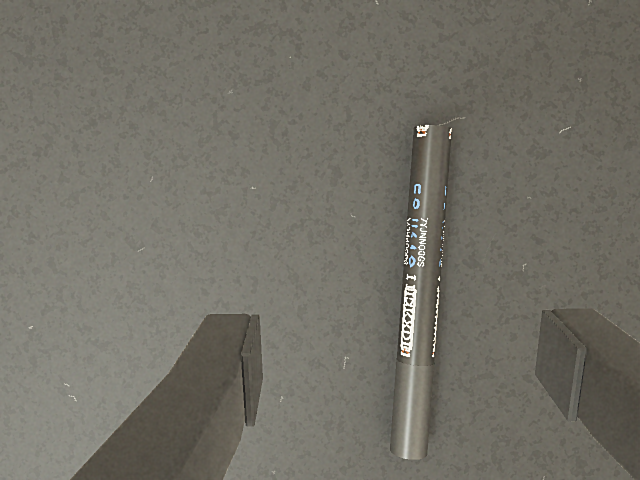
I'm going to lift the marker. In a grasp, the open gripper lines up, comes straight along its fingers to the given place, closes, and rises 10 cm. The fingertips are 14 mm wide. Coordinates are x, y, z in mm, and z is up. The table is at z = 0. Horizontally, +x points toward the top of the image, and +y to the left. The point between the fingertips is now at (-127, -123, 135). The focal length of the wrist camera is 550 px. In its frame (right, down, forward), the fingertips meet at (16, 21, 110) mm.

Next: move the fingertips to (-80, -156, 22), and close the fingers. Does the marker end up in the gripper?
No

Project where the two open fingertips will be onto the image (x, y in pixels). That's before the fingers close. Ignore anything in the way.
(373, 163) and (510, 160)

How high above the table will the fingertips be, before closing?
22 mm
